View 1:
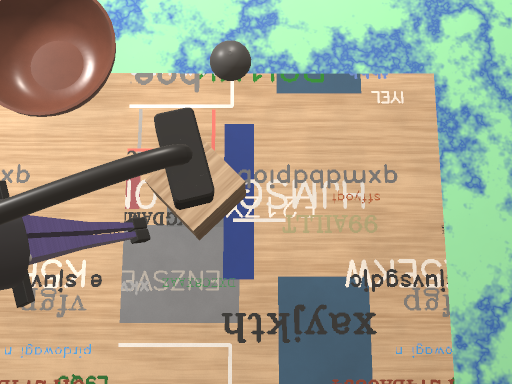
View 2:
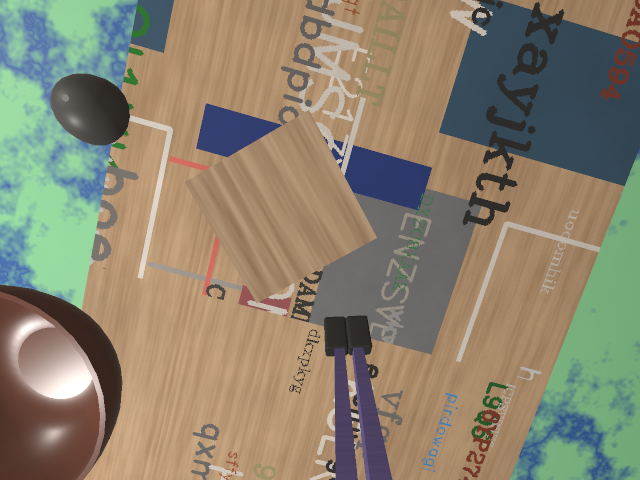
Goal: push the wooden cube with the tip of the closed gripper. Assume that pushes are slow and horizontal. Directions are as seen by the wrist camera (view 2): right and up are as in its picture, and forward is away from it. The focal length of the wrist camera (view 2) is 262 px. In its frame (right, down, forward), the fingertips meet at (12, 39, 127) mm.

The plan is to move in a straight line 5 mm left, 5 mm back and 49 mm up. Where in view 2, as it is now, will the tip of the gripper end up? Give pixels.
(334, 218)

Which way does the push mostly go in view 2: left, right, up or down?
up

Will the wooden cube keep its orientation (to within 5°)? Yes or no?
No

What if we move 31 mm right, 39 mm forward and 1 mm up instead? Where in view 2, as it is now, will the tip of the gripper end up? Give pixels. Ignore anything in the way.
(388, 300)

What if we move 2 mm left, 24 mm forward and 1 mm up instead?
(338, 305)

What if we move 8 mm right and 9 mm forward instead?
(357, 315)

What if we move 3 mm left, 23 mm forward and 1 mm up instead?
(335, 305)
